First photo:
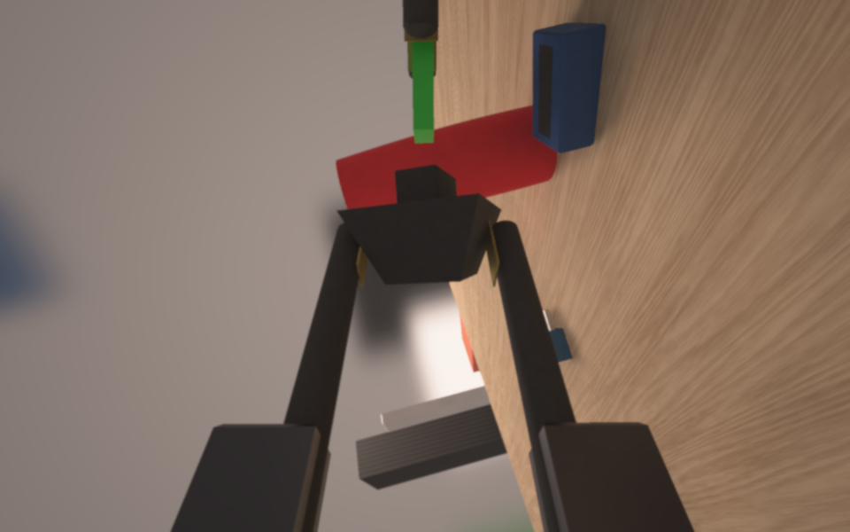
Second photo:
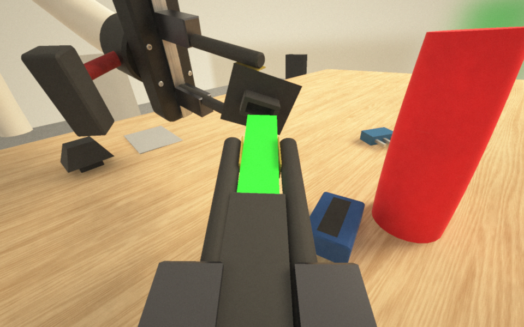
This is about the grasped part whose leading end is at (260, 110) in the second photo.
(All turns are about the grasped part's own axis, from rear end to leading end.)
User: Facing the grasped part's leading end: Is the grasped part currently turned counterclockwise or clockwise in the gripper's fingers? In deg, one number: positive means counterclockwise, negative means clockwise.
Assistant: -18.3
